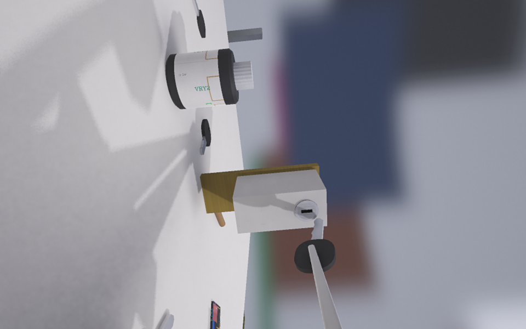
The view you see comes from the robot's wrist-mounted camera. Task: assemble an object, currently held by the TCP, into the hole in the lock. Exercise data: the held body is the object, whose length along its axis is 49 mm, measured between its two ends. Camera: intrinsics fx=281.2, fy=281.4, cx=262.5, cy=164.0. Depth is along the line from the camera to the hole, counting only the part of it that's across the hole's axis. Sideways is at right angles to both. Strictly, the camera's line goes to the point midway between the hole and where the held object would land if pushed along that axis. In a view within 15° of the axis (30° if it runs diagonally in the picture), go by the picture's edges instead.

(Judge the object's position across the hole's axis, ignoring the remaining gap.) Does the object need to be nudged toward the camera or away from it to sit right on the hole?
Toward it

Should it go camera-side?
Yes.

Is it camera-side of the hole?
No.

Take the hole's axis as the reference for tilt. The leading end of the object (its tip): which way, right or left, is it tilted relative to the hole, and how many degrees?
Right, 16°

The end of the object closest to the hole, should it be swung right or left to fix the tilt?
It should be swung left.

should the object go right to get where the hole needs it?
no

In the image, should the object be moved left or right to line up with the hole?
Left

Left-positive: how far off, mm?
-6 mm

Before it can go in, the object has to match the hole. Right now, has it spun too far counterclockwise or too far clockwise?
counterclockwise

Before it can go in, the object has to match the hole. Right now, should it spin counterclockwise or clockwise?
clockwise

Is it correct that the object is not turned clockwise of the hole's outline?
Yes

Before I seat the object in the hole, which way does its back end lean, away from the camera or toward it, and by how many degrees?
Away from the camera, by 4 degrees.

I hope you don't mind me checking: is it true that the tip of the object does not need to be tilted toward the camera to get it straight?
Yes

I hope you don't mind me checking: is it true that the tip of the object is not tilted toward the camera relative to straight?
No
